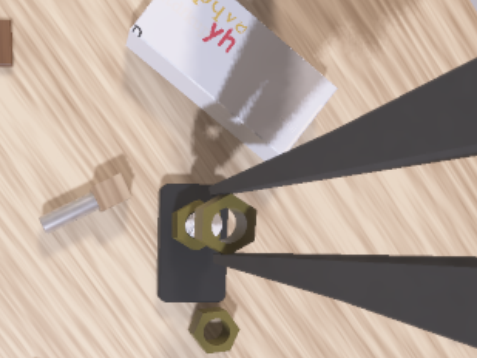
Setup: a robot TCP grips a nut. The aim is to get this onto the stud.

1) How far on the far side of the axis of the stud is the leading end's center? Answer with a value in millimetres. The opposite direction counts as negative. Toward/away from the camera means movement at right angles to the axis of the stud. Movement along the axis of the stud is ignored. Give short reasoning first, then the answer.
Leading end at [219, 223], stud at [208, 224]
Gap along the axis ≈ 11.7 mm
Pushed straight on, it lands at [209, 224]
Its miss has a component of 0.5 px away from the camera
Scale that way ≈ 2.41 px/mm
Offset = 0.5 / 2.41 = 0.2 mm
Answer: 0.2
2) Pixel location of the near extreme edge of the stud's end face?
[194, 225]
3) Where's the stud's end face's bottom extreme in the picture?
[209, 238]
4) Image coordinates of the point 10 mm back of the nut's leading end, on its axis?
[229, 225]
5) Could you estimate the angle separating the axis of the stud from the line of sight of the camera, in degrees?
18
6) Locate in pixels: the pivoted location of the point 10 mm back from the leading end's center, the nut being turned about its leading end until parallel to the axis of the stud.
[229, 222]
